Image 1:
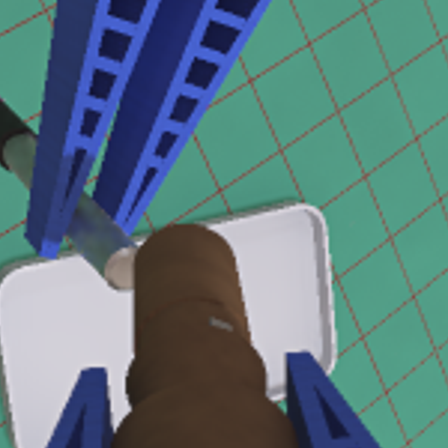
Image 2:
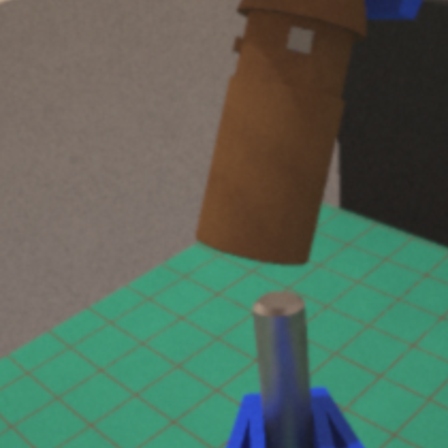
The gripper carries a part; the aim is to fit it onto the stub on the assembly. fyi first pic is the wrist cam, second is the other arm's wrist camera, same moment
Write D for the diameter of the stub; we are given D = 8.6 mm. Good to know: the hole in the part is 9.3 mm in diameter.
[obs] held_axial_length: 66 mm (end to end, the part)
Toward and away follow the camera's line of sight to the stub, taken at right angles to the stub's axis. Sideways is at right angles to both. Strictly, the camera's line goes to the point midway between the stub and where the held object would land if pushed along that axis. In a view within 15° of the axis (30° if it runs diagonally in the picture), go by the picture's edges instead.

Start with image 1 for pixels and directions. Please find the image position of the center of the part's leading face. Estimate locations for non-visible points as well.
(184, 269)
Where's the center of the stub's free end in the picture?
(129, 271)
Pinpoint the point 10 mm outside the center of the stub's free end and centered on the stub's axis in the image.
(151, 294)
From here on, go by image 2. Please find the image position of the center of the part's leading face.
(251, 250)
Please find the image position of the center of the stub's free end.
(278, 299)
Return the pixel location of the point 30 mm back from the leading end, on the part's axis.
(295, 51)
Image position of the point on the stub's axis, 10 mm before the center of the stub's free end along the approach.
(273, 241)
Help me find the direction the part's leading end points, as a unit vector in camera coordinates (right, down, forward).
[-0.21, 0.97, 0.07]
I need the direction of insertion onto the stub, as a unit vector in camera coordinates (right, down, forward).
[0.09, 0.96, 0.26]
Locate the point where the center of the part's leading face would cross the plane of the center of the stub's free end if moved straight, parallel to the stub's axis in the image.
(257, 317)
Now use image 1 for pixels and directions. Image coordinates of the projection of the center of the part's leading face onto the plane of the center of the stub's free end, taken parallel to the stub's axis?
(158, 244)
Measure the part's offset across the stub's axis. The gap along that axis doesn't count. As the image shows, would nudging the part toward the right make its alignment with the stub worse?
Yes
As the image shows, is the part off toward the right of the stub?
Yes
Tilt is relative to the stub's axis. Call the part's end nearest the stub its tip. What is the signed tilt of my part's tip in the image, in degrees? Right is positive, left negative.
18°
